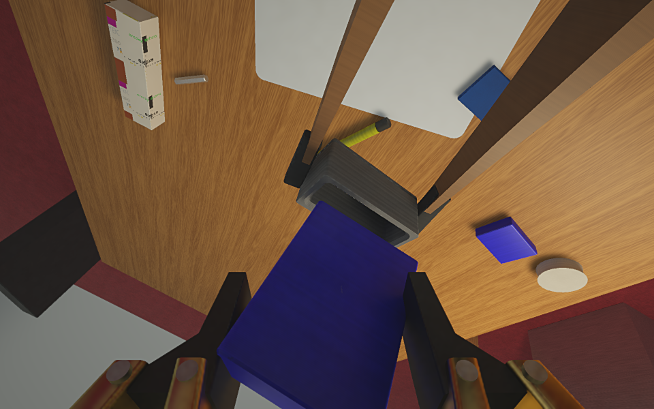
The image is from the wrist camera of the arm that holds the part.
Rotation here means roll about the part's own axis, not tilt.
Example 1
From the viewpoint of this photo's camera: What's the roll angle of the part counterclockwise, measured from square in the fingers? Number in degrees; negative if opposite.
-24
